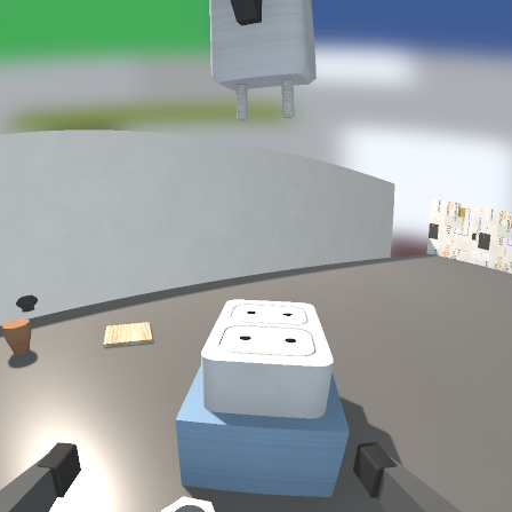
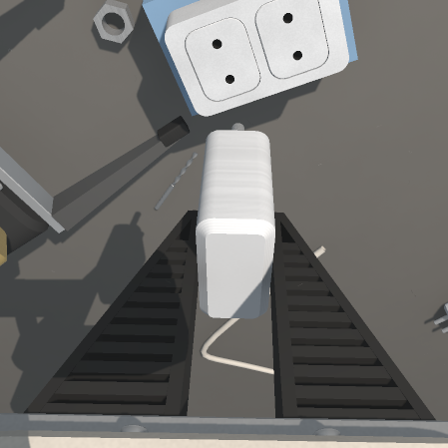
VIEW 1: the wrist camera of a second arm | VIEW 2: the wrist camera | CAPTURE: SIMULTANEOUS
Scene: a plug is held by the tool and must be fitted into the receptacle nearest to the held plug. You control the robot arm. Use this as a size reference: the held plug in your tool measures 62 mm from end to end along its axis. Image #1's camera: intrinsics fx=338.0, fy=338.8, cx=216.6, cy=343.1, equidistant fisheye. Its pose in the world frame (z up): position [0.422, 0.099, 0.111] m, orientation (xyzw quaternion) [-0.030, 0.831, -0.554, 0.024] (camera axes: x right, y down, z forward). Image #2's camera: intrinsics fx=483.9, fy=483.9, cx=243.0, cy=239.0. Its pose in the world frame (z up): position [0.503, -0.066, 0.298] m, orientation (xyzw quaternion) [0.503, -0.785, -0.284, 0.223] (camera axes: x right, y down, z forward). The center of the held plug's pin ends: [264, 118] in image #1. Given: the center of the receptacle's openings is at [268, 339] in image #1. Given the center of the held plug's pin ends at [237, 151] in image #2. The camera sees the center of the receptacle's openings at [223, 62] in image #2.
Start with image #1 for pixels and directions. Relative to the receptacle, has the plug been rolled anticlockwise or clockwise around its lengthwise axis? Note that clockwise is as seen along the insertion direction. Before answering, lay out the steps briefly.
Across its tip, its midline runs from [237, 120] to [293, 117]
Matched to the receptacle, that would run from [234, 118] to [294, 119]
So it's rolled about 20° clockwise
So: clockwise
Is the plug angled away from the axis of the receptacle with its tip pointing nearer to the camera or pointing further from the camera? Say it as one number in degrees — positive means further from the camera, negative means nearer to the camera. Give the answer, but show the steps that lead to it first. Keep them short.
If it were straight, the plug would be seen about 106° from end-on
It's seen about 101° from end-on
Its rear end leans 106 - 101 = 5° nearer to the camera, so its tip points further from the camera
So: +5
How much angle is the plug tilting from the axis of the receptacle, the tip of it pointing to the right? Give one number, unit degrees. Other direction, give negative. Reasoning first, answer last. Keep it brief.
Tip at [264, 118]
30 mm back along its center line: [262, 50]
If it were straight, that would be at [263, 52]
The difference has a component of 0.2 px to the left
At about 2.56 px/mm, that's 0.2 / 2.56 = 0.1 mm
Its rear end leans asin(0.1 / 30) = 0° that way
So: 0
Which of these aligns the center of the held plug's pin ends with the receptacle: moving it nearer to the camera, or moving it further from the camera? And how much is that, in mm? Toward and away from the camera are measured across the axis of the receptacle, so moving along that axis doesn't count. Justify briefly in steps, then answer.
Image #1: tip at [264, 118], receptacle at [268, 339]
Image #2: tip at [237, 151], receptacle at [223, 62]
Let g be the gap along the axis, d the offset away from image #1's camera, and s the offset to the right in image #1
s ≈ -2.9 mm
In image #1 it looks 84.6 mm out along the axis: 0.93 g + 0.37 d = 84.6
In image #2 it looks 2.2 mm across the axis (right is positive): 0.96 d + 0.27 s = 2.2
Solving: g = 89.7 mm, d = 3.1 mm
So: 3.1 mm nearer
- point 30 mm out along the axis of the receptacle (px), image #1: [271, 267]
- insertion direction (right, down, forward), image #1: [0.01, 0.92, 0.38]
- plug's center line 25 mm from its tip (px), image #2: [236, 194]
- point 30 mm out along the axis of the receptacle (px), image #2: [225, 88]
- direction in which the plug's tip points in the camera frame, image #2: [0.00, -0.69, 0.73]
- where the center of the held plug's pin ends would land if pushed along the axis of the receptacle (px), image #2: [227, 54]
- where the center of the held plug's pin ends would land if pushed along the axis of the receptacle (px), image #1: [261, 336]
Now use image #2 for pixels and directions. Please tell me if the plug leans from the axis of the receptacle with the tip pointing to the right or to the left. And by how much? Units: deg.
4 degrees right
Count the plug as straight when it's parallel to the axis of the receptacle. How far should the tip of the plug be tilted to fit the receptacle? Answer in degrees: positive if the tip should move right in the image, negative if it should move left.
-4°
